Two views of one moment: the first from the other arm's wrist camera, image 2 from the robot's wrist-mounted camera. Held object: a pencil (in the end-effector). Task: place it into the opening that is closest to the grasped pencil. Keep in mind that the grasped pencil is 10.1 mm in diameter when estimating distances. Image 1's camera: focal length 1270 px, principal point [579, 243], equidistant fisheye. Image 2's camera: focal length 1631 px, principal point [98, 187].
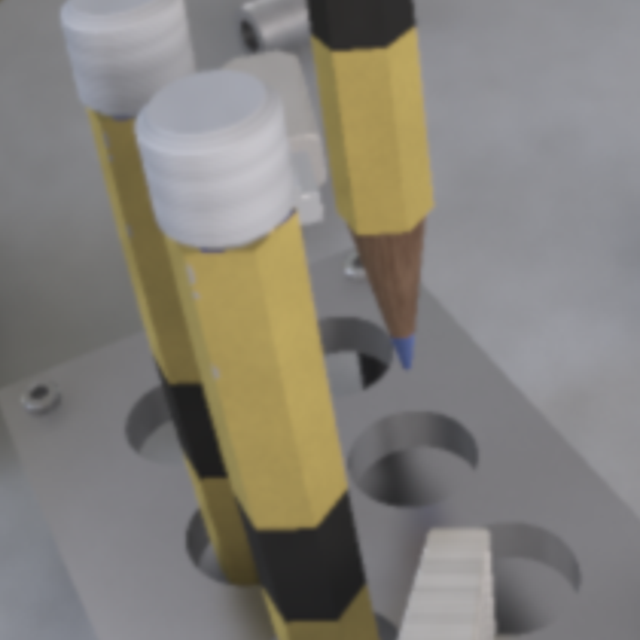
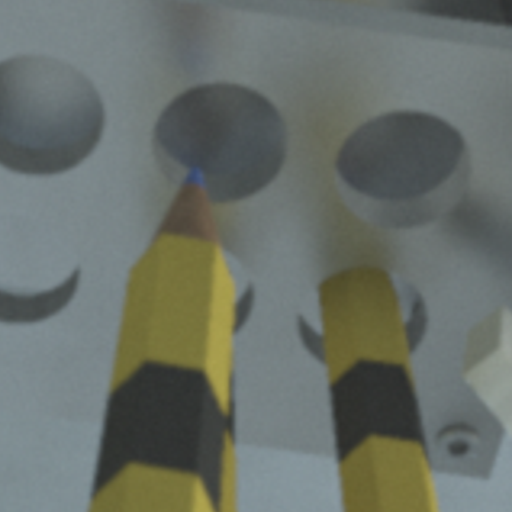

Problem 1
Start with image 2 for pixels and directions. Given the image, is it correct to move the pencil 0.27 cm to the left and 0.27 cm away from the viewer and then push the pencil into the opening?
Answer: No. That move goes the wrong way. Swing the pencil's back end 3 degrees to the right, pivoting on its leading end. Shift the pencil 0.27 cm to the right and 0.27 cm away from the viewer. Then guide it straight in.
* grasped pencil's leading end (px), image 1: [407, 366]
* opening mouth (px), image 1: [412, 457]
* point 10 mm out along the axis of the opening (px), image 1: [404, 396]
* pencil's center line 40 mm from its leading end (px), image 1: [364, 43]
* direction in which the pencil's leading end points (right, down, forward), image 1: [0.03, 0.82, 0.58]
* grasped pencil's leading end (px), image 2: [194, 171]
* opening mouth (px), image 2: [219, 143]
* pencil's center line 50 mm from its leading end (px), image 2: [159, 471]
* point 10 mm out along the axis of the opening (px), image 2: [220, 188]
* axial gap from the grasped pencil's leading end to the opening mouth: 1.09 cm
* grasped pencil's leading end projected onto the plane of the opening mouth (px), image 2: [195, 122]
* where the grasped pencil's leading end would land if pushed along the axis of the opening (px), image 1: [415, 433]

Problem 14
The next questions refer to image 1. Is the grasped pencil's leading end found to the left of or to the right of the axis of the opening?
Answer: right

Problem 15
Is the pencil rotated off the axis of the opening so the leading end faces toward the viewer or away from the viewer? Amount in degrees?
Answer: toward, 3 degrees

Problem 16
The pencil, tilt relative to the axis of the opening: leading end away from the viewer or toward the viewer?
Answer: toward
